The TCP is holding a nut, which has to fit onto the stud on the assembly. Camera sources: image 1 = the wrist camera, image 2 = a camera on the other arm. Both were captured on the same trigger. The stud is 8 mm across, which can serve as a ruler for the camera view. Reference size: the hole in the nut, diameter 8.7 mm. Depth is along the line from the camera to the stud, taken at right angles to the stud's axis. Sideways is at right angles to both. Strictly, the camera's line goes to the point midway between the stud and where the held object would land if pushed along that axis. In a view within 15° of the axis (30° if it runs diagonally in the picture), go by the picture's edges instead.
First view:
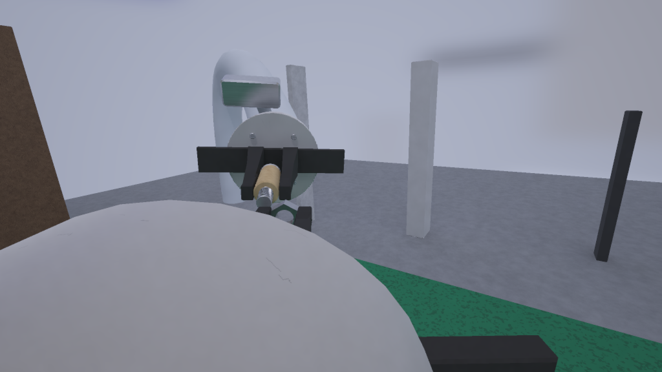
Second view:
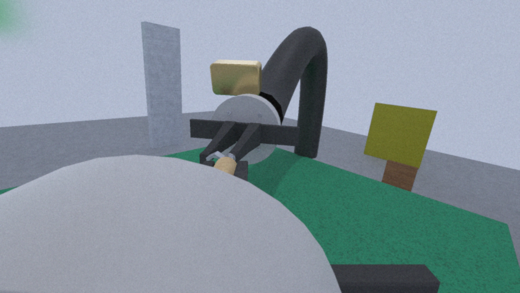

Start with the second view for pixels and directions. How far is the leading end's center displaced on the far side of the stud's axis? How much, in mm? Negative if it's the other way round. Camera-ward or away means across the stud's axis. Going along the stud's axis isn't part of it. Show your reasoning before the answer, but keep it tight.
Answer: The second view: leading end at [214, 163], stud at [229, 158]
The first view: leading end at [286, 213], stud at [263, 203]
Let g be the gap along the axis, d the offset away from the second view's camera, and s the offset to the right in the second view
s ≈ -7.8 mm
In the second view it looks -7.3 mm out along the axis: 0.35 g - 0.93 d - 0.06 s = -7.3
In the first view it looks 2.6 mm out along the axis: 0.34 g + 0.72 d + 0.61 s = 2.6
Solving: g = 2.2 mm, d = 9.2 mm
=> 9.2
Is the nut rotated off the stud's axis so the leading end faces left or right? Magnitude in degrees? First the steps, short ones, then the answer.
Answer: Leading end at [214, 163]
10 mm back along its center line: [219, 159]
If it were straight, that would be at [217, 159]
The difference has a component of 1.6 px right
At about 1.35 px/mm, that's 1.6 / 1.35 = 1.2 mm
Its back end leans asin(1.2 / 10) = 7° that way, so its leading end points left
=> Left, 7°
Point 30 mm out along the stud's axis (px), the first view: [258, 228]
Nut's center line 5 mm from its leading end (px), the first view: [285, 217]
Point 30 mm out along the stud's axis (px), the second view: [234, 146]
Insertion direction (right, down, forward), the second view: [0.00, 0.28, -0.96]
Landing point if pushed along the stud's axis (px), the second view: [214, 164]
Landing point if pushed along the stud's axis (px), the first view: [286, 211]
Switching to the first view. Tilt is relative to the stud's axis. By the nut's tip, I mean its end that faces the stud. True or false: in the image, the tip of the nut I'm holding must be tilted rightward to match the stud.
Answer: False
